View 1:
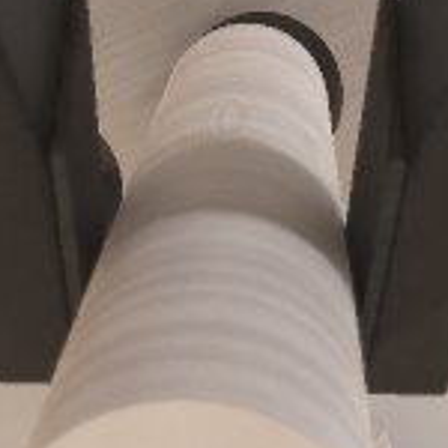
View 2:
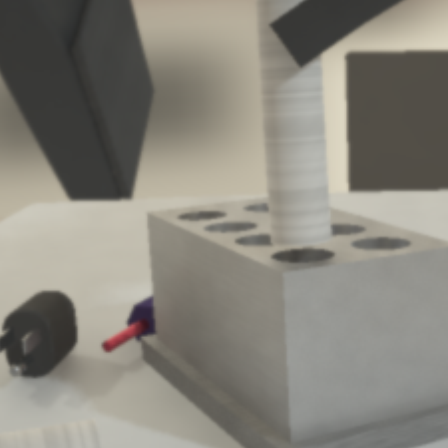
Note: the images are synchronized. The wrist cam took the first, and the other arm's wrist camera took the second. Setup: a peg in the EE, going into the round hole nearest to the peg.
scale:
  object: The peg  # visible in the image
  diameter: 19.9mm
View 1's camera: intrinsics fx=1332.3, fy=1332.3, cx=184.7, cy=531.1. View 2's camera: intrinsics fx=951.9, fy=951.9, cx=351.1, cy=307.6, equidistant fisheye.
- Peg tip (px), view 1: (245, 110)
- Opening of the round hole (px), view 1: (259, 100)
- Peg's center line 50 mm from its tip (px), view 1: (230, 231)
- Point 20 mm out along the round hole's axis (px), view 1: (261, 133)
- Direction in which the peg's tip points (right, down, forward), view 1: [0.07, -0.49, 0.87]
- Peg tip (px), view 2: (301, 240)
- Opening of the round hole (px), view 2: (303, 255)
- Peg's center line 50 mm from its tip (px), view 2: (291, 86)
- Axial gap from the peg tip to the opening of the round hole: 5 mm
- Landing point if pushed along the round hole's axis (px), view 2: (301, 254)
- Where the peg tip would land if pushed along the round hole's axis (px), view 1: (245, 103)
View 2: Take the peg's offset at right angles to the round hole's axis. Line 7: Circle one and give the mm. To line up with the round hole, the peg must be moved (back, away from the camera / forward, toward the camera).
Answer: Forward, toward the camera, 2 mm
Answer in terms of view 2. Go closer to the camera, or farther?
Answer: Closer.
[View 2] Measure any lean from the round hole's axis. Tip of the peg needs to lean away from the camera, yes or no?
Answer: Yes
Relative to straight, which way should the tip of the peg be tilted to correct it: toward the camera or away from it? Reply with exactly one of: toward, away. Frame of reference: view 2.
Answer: away
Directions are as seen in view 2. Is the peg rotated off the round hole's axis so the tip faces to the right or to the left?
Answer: Right
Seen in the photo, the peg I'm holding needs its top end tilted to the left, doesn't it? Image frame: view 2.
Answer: No
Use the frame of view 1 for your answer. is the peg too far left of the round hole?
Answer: yes
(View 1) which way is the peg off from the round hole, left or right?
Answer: left
